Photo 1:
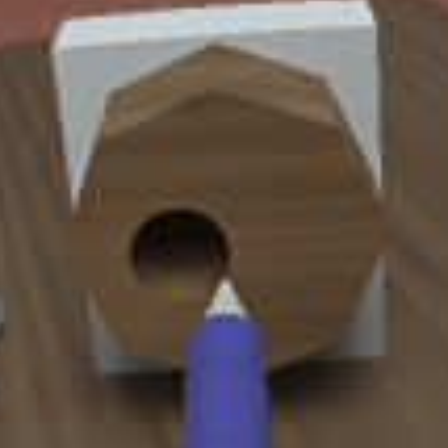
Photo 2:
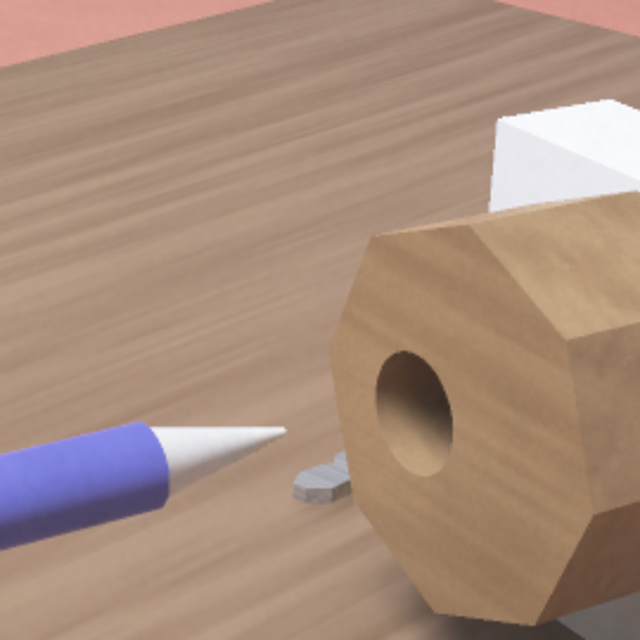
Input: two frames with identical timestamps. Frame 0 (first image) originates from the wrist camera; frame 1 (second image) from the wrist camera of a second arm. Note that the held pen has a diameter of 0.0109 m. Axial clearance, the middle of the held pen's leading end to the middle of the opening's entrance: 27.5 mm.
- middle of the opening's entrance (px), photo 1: [179, 254]
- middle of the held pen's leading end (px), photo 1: [225, 283]
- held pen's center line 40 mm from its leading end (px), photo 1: [225, 424]
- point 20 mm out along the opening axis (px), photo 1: [176, 306]
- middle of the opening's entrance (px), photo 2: [413, 413]
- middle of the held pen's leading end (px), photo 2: [283, 431]
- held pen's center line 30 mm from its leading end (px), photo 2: [73, 484]
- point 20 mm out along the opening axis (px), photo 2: [292, 444]
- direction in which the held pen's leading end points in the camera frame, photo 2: [0.83, -0.21, 0.51]
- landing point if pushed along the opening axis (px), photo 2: [456, 388]
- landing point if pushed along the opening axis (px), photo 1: [225, 213]
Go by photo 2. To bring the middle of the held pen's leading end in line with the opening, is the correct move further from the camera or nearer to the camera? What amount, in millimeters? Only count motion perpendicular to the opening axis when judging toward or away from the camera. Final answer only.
further, 11.1 mm
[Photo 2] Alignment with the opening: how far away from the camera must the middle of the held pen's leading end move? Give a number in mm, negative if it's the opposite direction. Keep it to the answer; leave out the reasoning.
11.1
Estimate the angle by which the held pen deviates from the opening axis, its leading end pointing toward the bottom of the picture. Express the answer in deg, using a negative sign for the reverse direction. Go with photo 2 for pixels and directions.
0
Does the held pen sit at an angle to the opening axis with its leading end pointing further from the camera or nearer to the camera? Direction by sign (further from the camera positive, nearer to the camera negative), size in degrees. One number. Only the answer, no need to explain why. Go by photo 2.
0
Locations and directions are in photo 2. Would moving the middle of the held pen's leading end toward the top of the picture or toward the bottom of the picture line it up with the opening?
down
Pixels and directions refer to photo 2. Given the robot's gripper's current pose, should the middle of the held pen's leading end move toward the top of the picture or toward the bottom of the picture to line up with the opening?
down
